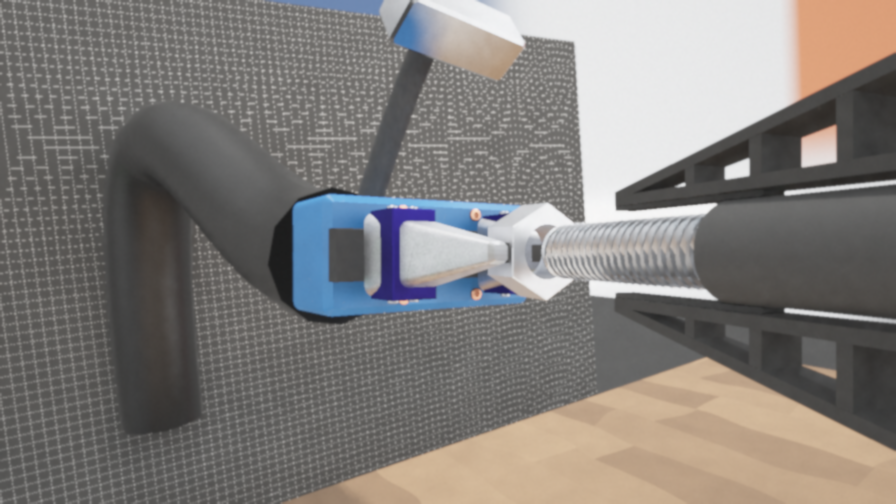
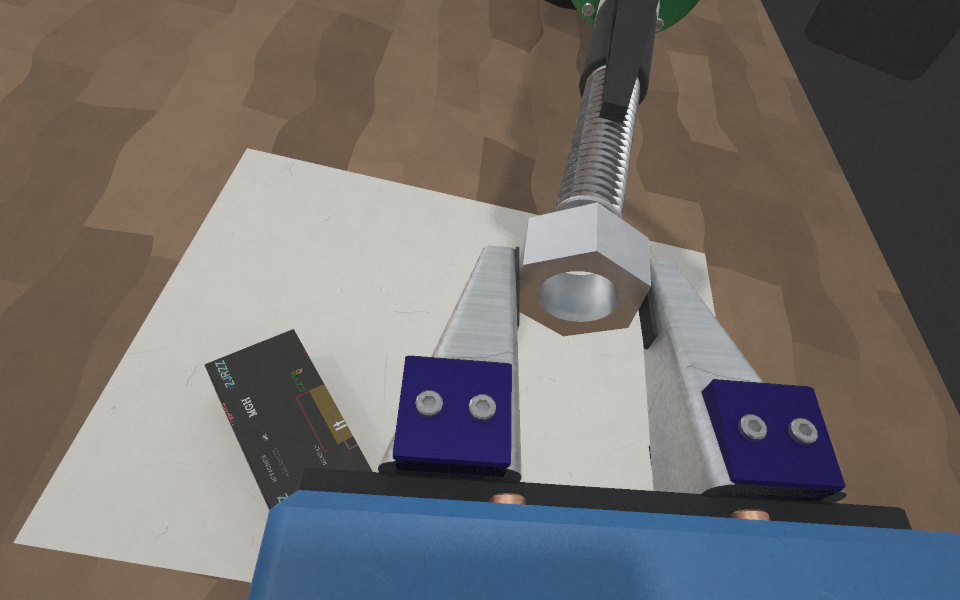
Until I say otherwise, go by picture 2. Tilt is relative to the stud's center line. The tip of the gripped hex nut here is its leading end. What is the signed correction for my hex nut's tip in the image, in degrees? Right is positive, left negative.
6.3°
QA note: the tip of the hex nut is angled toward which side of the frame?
Left
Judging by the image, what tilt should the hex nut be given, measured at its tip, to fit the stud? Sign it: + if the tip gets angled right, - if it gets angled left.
6.3°
